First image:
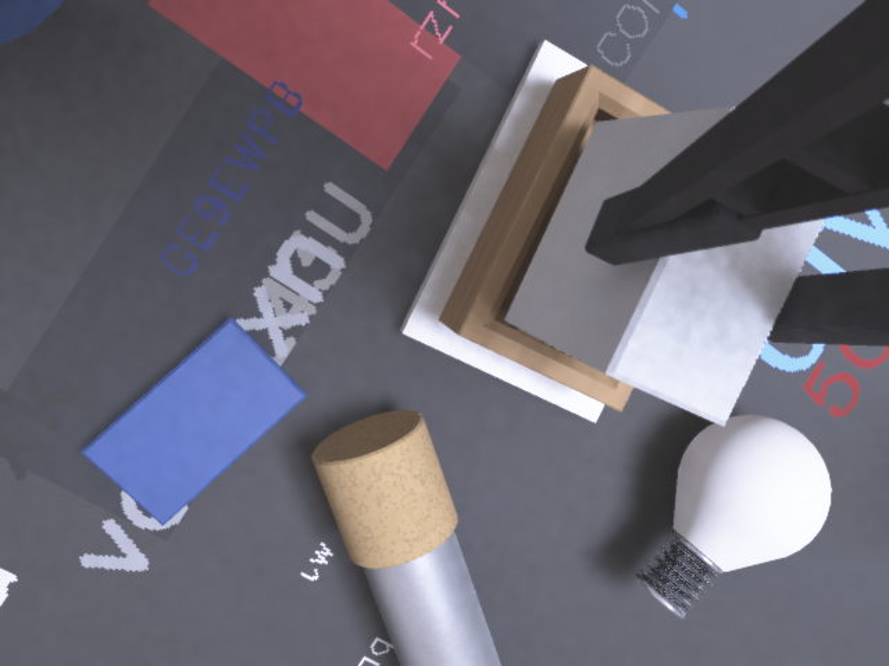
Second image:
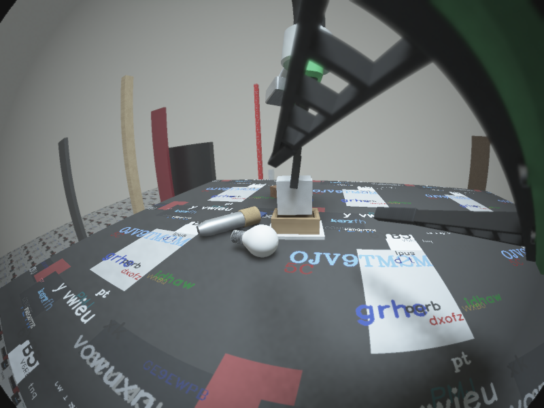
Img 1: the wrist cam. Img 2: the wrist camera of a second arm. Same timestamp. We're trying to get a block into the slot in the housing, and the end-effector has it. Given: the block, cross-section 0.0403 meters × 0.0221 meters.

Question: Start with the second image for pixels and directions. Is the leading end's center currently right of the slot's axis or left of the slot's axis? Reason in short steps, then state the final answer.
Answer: Leading end at [294, 211], slot at [295, 213]
Gap along the axis ≈ 1.1 mm
Pushed straight in, it lands at [294, 212]
Its miss has a component of 0.9 px left
Scale that way ≈ 0.82 px/mm
Offset = 0.9 / 0.82 = 1.1 mm
Final answer: left
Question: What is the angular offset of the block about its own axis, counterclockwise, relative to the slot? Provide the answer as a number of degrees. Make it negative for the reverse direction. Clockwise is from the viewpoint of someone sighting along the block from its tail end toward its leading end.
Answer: +2
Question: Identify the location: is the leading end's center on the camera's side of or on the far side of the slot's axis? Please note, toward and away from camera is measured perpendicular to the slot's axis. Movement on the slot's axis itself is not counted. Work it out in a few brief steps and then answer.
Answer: The second image: leading end at [294, 211], slot at [295, 213]
The first image: leading end at [595, 245], slot at [607, 245]
Let g be the gap along the axis, d the offset away from the second image's camera, and s the offset to the right in the second image
s ≈ -1.2 mm
In the second image it looks 1.9 mm out along the axis: 0.94 g + 0.34 d = 1.9
In the first image it looks -2.2 mm out along the axis: 0.4 g - 0.88 d + 0.26 s = -2.2
Solving: g = 1.1 mm, d = 2.6 mm
Final answer: far side
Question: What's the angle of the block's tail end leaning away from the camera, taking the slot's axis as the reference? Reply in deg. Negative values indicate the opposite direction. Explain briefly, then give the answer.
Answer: If it were straight, the block would be seen about 70° from end-on
It's seen about 66° from end-on
Its tail end leans 70 - 66 = 4° towards the camera, so its leading end points away from the camera
Final answer: -4
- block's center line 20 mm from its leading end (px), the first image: [649, 257]
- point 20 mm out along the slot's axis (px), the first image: [654, 252]
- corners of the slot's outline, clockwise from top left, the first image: [603, 106], [715, 172], [611, 376], [496, 321]
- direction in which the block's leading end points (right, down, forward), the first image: [-0.27, -0.20, 0.94]
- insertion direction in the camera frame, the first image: [-0.20, -0.16, 0.97]
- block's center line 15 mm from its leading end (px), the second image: [294, 200]
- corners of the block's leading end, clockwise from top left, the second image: [279, 208], [310, 208], [311, 214], [278, 215]
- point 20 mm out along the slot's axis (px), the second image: [295, 197]
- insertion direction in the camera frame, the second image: [0.04, 0.95, 0.30]
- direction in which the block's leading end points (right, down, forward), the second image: [0.06, 0.93, 0.37]
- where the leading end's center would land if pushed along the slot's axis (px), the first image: [593, 245]
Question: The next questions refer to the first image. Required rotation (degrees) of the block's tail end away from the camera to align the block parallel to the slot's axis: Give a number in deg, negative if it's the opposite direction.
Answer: -4
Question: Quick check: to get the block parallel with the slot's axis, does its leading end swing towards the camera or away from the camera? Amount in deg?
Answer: 4 degrees away
